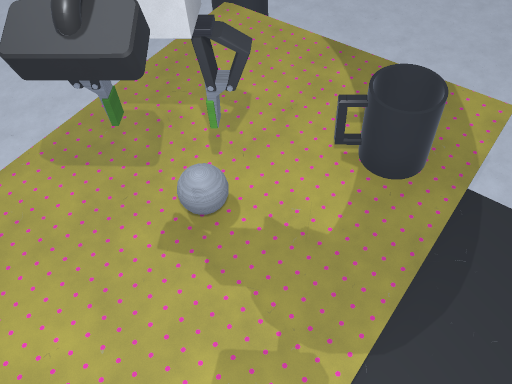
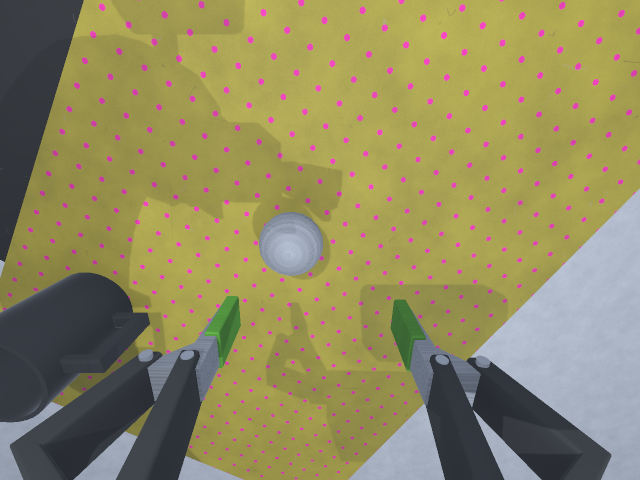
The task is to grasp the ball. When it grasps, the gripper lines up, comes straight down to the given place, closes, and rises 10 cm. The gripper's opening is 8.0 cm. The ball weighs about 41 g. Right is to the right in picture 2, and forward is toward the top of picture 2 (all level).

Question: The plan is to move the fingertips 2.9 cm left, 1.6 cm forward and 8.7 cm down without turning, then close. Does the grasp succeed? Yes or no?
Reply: Yes

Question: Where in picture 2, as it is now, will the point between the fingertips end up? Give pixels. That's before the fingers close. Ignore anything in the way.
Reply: [281, 234]

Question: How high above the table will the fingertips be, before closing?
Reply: 2.4 cm

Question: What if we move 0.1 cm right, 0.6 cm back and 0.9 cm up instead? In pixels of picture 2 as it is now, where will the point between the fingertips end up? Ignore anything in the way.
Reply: [317, 332]

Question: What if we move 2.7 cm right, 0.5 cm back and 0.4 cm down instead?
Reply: [365, 316]
